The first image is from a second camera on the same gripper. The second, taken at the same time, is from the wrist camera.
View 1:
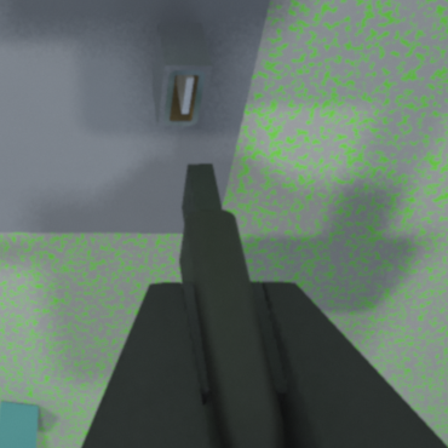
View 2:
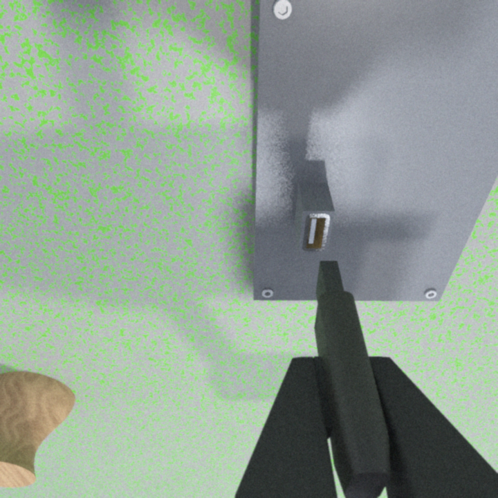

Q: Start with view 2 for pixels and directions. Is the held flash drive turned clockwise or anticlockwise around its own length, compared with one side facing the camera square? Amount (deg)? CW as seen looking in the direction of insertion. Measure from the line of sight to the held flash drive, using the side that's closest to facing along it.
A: clockwise, 14°
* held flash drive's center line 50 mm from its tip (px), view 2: (365, 481)
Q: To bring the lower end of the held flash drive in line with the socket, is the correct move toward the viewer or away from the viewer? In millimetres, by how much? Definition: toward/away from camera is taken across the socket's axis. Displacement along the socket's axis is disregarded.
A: away, 2.8 mm
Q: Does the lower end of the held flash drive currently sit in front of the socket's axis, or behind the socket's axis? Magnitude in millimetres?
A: in front, 2.8 mm
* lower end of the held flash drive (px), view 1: (196, 185)
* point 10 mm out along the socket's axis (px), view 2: (319, 255)
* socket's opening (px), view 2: (315, 233)
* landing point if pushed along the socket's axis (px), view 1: (182, 109)
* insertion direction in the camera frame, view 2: [0.00, -0.66, 0.75]
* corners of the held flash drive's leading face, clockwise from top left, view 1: (187, 162), (212, 162), (205, 207), (181, 207)
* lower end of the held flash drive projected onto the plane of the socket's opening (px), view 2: (316, 225)
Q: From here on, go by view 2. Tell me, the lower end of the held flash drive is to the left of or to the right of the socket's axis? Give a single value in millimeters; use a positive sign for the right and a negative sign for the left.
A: 0.6
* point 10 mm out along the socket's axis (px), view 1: (189, 131)
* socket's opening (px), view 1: (183, 98)
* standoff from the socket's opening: 21.5 mm
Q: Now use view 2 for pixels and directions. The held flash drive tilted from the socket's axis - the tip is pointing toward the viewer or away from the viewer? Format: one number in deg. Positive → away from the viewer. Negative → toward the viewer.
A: 0
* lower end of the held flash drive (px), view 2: (326, 276)
